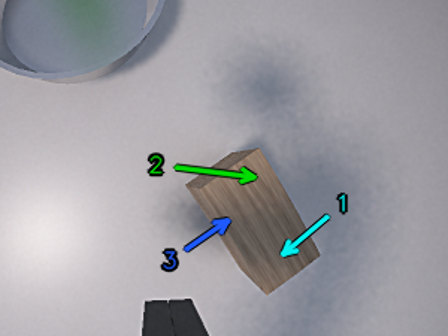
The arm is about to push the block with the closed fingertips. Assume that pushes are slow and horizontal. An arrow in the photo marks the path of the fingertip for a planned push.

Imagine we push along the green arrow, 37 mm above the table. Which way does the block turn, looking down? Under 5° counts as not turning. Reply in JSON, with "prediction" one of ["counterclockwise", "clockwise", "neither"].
{"prediction": "clockwise"}
